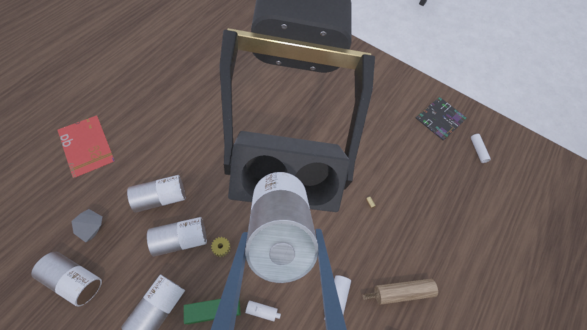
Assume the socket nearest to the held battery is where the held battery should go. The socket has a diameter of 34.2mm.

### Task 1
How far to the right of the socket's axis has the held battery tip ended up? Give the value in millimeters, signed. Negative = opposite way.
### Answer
+10.2
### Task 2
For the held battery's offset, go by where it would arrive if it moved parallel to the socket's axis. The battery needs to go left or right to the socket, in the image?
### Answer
Left
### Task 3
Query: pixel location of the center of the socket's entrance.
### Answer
(264, 178)
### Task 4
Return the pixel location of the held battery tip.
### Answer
(279, 196)
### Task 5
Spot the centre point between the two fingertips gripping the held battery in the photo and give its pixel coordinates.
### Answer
(282, 233)
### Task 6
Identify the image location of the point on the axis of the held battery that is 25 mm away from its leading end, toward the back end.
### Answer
(280, 215)
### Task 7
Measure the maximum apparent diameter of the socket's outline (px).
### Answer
48 px
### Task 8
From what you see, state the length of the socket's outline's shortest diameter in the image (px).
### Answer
44 px
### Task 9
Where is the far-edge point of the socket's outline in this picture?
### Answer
(264, 199)
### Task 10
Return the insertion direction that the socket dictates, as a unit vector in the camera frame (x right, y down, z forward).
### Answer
[-0.06, -0.32, 0.94]
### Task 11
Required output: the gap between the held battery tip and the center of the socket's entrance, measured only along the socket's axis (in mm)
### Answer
32.3 mm
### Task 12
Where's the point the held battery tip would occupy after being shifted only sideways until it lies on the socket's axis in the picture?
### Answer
(263, 196)
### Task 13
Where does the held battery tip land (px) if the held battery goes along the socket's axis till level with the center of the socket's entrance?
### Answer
(279, 178)
